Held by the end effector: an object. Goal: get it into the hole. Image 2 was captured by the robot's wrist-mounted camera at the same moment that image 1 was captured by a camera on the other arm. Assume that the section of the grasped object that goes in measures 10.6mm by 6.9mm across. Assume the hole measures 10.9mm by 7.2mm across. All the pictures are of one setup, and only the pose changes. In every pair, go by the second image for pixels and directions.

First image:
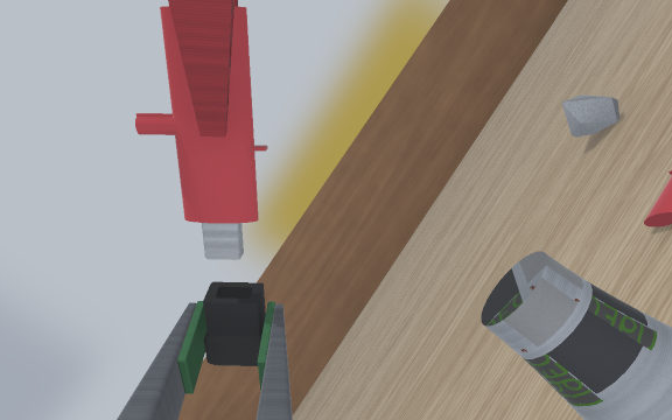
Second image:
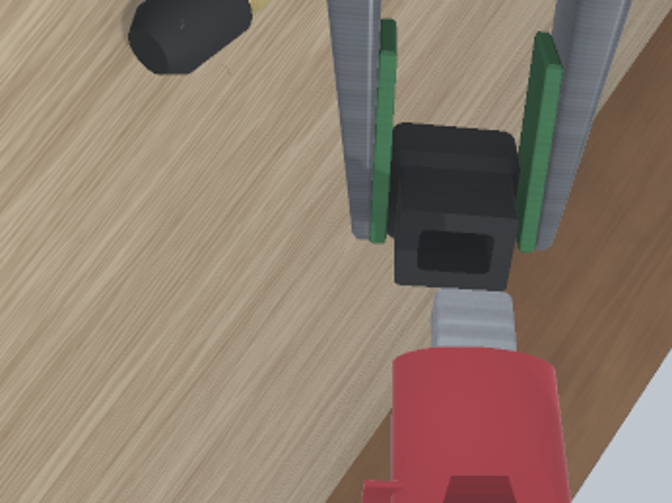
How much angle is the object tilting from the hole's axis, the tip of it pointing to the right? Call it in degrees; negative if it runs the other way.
+1
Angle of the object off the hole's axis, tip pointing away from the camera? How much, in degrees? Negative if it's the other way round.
-8
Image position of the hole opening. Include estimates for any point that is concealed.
(455, 252)

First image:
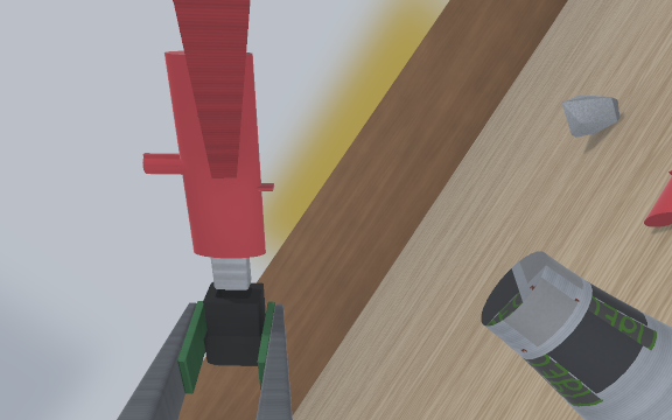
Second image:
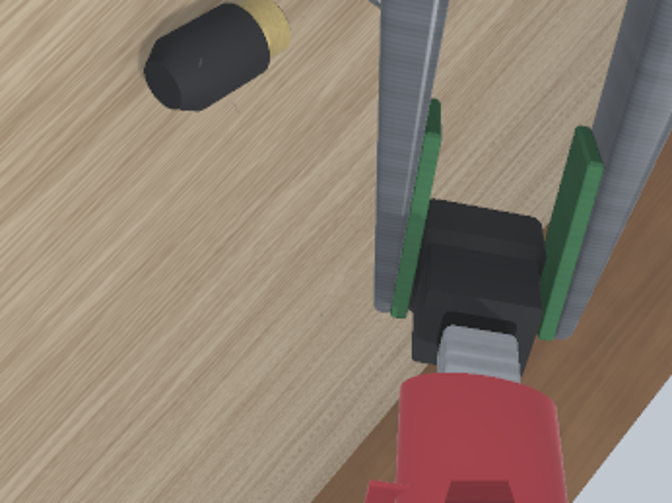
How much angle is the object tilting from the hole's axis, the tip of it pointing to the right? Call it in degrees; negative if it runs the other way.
0
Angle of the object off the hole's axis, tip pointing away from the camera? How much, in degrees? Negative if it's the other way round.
0
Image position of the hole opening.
(476, 335)
